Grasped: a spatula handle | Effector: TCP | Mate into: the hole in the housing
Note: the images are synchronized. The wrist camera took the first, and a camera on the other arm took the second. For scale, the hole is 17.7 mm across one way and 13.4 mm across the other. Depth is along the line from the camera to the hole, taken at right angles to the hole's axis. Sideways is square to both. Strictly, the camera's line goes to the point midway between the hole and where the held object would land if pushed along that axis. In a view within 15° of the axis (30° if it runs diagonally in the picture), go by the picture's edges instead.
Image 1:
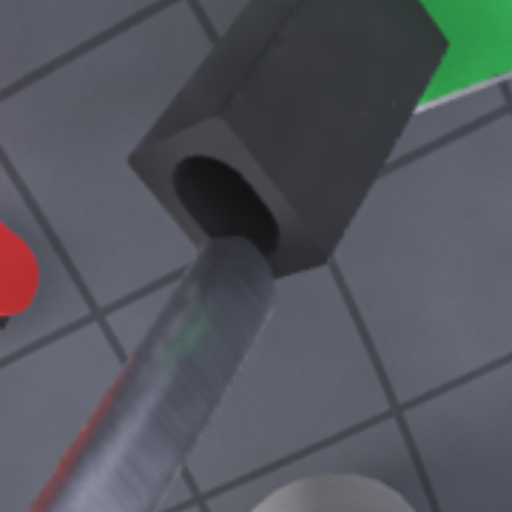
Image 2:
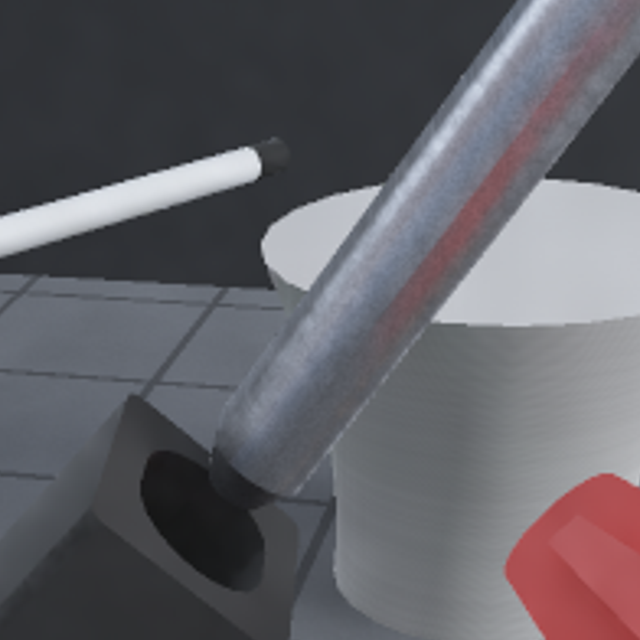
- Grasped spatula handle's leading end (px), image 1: (248, 260)
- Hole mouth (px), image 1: (226, 208)
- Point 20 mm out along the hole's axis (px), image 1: (157, 305)
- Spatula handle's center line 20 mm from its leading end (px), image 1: (192, 352)
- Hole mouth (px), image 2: (204, 519)
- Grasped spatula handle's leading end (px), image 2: (235, 482)
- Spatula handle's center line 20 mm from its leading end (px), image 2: (365, 308)
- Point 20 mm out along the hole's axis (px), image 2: (363, 355)
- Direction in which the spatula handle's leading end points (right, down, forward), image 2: [-0.53, 0.68, 0.50]
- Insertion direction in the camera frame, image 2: [-0.64, 0.63, 0.45]
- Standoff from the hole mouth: 1.1 mm
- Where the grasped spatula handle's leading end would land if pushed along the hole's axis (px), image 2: (226, 491)
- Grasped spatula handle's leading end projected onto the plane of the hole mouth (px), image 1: (251, 255)

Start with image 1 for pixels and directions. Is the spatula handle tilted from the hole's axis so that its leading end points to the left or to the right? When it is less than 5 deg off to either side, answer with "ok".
ok

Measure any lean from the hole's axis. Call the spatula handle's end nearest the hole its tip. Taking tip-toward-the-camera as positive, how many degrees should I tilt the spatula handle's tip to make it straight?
7 degrees

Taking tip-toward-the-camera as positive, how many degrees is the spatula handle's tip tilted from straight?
-7 degrees

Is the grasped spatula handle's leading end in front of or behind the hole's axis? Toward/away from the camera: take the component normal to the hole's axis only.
Behind

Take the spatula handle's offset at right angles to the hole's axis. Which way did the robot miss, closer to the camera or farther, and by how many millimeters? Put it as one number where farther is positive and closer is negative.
+4.8 mm
